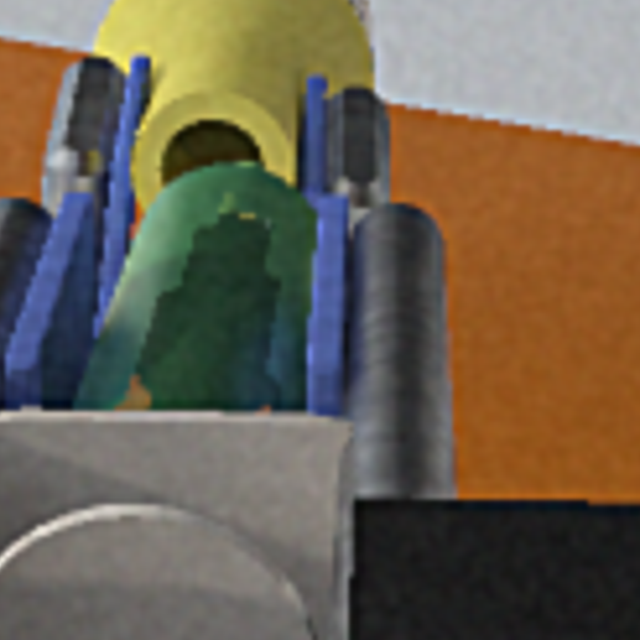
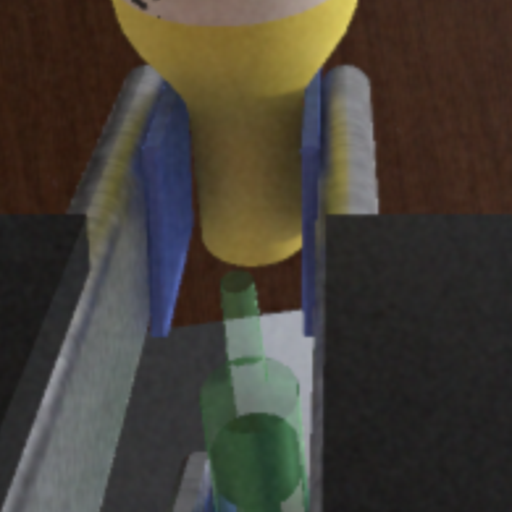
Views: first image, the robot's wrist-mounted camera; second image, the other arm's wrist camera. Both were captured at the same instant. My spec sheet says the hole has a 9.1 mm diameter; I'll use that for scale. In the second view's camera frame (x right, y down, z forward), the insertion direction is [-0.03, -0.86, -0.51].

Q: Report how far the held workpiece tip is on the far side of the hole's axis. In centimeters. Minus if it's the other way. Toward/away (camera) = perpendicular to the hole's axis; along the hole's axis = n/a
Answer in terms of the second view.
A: +0.19
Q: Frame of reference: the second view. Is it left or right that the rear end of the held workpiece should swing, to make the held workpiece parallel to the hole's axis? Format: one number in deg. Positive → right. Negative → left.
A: -1
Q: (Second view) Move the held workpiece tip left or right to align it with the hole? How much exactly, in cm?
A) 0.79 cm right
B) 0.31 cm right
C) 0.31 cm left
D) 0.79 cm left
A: B
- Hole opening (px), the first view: [212, 170]
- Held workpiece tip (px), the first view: [247, 187]
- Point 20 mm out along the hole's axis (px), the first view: [199, 228]
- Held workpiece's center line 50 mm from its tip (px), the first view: [204, 378]
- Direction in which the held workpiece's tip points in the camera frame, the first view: [0.00, -0.22, 0.98]
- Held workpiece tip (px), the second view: [237, 281]
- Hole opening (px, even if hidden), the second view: [255, 228]
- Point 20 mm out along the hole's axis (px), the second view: [264, 337]
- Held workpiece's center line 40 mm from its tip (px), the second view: [259, 477]
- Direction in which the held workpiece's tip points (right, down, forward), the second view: [-0.05, -0.86, -0.51]
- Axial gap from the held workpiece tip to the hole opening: 1.07 cm
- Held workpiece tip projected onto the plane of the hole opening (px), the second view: [231, 221]
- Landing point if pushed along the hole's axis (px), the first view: [252, 157]
